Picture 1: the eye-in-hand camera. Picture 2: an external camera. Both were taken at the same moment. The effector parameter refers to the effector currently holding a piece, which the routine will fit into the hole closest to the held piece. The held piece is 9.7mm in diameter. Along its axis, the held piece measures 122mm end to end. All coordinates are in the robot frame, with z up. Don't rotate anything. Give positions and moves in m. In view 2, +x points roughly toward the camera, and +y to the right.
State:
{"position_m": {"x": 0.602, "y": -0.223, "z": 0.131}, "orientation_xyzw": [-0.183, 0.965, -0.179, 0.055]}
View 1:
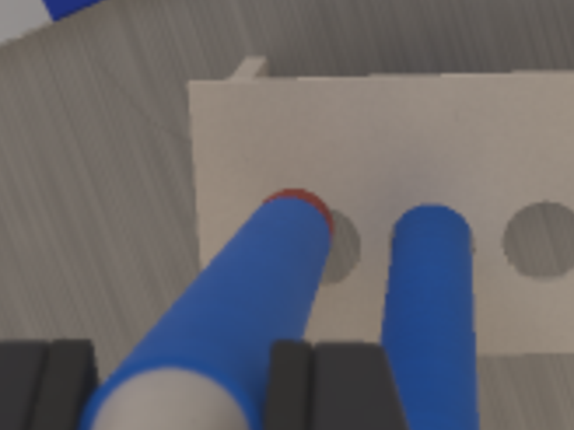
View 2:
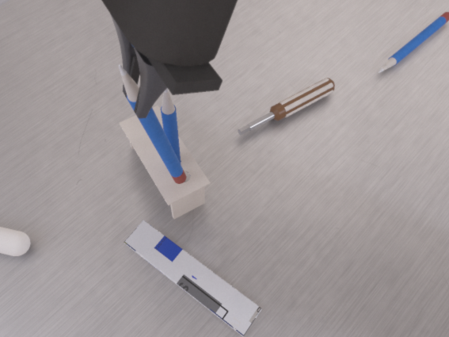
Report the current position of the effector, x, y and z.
{"x": 0.602, "y": -0.223, "z": 0.131}
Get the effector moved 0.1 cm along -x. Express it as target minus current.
{"x": -0.001, "y": 0.000, "z": 0.000}
